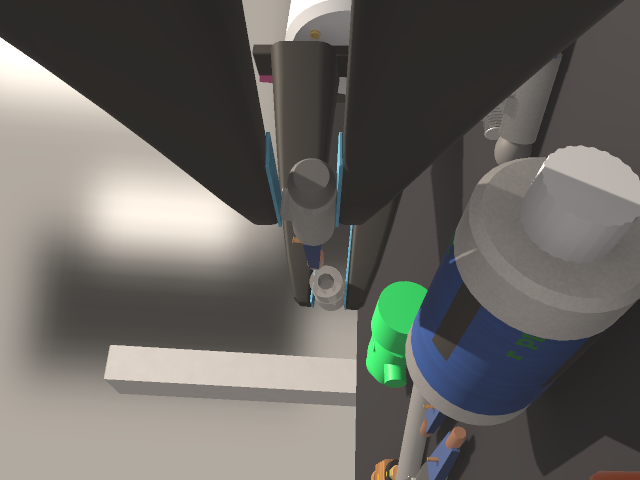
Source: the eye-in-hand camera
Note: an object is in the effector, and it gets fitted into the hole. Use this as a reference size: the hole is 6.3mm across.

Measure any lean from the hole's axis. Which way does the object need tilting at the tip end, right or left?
Right
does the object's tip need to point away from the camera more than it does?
no
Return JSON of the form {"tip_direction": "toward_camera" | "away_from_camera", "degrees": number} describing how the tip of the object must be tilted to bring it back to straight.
{"tip_direction": "toward_camera", "degrees": 5}
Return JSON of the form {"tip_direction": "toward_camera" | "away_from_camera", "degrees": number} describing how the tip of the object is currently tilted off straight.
{"tip_direction": "away_from_camera", "degrees": 5}
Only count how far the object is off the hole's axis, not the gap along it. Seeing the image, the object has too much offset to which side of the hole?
The left
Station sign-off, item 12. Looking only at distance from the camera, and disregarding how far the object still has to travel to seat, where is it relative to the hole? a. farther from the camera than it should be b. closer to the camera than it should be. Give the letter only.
b
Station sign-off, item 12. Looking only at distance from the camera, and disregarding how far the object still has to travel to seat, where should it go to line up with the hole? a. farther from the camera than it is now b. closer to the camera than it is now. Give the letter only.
a
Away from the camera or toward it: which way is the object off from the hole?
toward
